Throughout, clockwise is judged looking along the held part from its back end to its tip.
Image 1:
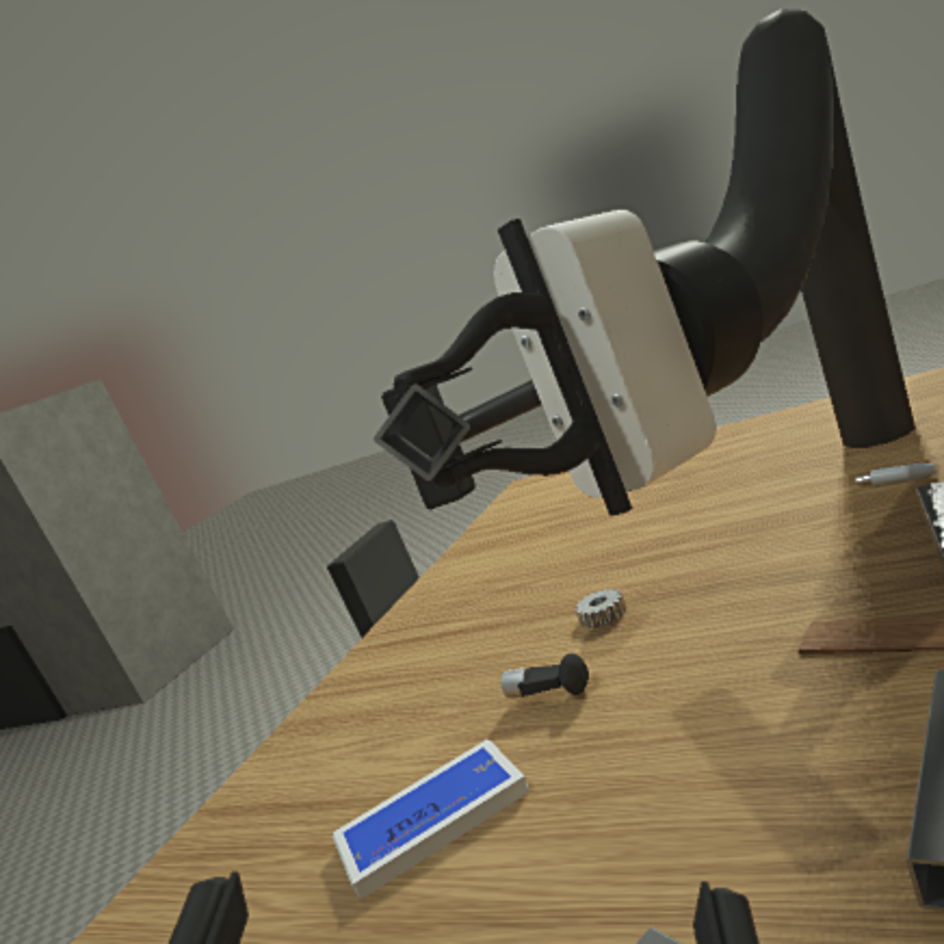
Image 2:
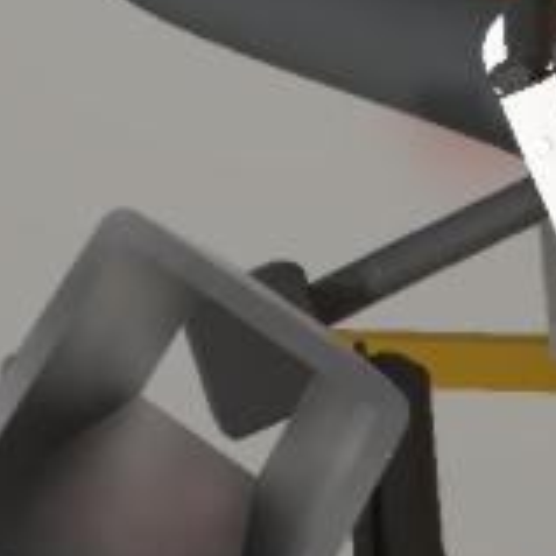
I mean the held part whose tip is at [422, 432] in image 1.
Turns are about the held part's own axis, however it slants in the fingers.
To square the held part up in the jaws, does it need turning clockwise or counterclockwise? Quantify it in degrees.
31 deg counterclockwise
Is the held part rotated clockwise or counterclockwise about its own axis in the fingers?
clockwise
